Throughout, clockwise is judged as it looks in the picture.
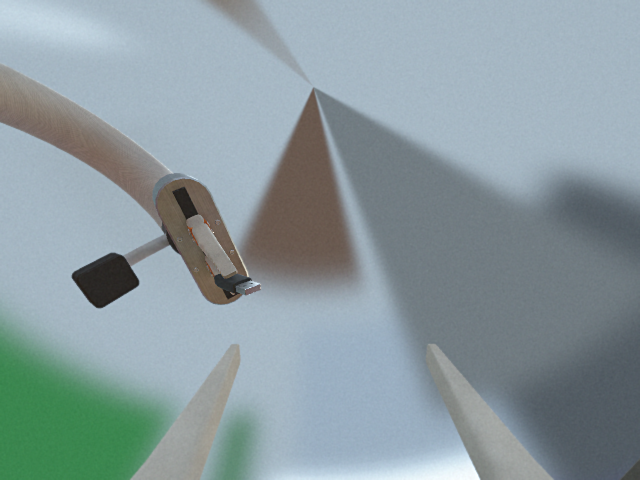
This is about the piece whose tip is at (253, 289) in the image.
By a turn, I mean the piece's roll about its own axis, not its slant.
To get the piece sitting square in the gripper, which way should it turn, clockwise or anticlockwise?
anticlockwise
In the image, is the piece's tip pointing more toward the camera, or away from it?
toward
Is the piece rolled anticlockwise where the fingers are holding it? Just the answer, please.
no
